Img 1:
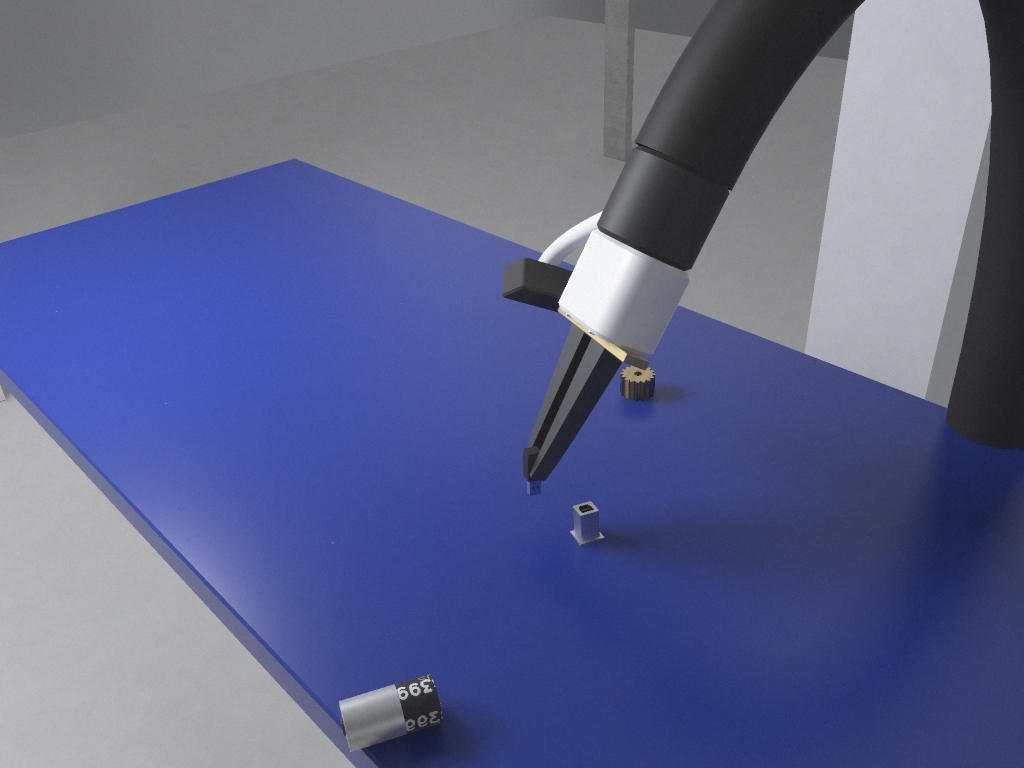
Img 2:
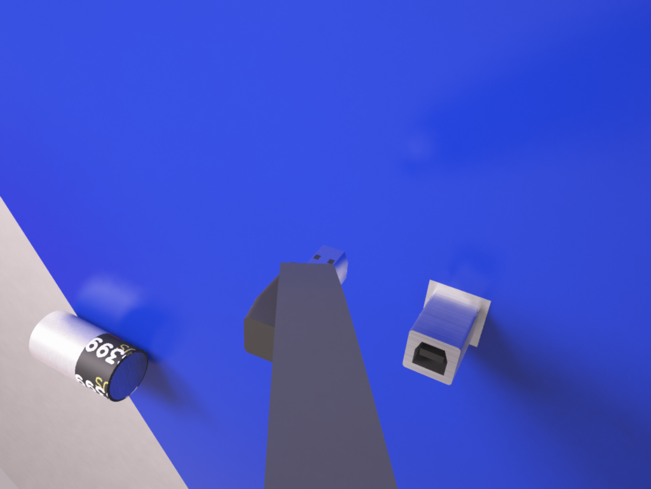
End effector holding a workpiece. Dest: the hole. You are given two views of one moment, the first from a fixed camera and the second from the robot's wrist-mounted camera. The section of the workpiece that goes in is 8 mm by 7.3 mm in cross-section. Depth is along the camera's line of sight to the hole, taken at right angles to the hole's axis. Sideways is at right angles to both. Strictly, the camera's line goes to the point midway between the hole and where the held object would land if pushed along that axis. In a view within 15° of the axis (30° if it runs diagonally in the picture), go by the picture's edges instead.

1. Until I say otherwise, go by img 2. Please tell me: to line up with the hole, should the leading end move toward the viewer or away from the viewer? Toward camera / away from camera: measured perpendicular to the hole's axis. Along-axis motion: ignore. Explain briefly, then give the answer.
Img 2: leading end at (332, 260), hole at (430, 357)
Img 1: leading end at (533, 492), hole at (585, 508)
Let g be the gap along the axis, d the offset away from img 2's camera, and s the offset to the right in img 2
s ≈ -33.5 mm
In img 2 it looks -9.1 mm out along the axis: 0.68 g + 0.72 d + 0.12 s = -9.1
In img 1 it looks 12.2 mm out along the axis: 0.83 g - 0.55 d + 0.04 s = 12.2
Solving: g = 7.2 mm, d = -13.8 mm
Answer: away
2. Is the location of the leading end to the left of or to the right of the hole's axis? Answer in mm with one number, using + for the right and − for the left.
-33.5
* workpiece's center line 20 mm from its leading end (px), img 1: (533, 466)
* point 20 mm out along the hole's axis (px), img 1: (584, 482)
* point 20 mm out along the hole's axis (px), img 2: (402, 410)
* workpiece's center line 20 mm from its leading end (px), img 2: (294, 306)
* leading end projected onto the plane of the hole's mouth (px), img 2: (345, 246)
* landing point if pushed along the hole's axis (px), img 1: (534, 501)
